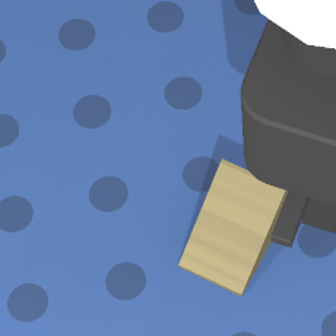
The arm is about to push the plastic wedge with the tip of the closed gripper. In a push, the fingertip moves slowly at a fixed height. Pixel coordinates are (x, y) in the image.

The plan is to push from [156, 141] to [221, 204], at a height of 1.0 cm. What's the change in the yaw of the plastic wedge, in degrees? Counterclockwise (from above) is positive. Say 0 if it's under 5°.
0
